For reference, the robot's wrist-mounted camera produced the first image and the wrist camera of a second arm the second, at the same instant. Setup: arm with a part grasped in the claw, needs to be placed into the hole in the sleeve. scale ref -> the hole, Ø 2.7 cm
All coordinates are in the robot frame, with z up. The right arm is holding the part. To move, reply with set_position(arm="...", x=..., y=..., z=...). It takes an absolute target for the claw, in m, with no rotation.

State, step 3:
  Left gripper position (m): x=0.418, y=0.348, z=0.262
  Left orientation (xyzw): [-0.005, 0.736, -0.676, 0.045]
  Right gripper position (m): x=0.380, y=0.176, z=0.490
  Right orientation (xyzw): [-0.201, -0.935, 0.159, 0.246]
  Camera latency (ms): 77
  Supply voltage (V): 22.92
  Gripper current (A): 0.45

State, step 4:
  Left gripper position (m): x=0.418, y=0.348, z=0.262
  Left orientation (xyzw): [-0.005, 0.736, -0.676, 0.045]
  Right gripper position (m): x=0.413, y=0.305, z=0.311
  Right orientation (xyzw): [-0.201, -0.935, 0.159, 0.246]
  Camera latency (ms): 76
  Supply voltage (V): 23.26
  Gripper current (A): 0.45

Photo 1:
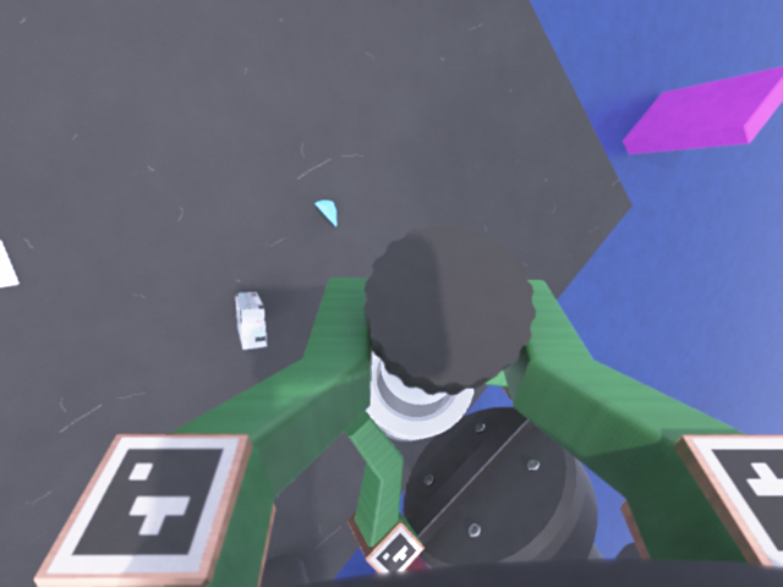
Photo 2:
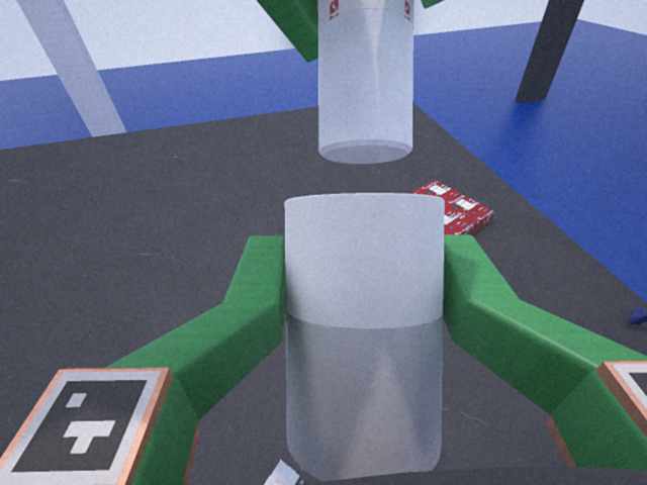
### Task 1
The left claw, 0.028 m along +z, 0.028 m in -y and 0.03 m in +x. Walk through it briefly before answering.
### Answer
Now at x=0.418, y=0.348, z=0.262
Move by x=0.030, y=-0.028, z=0.028
x: 0.418 + 0.030 = 0.448
y: 0.348 - 0.028 = 0.320
z: 0.262 + 0.028 = 0.290
Answer: set_position(arm="left", x=0.448, y=0.320, z=0.290)
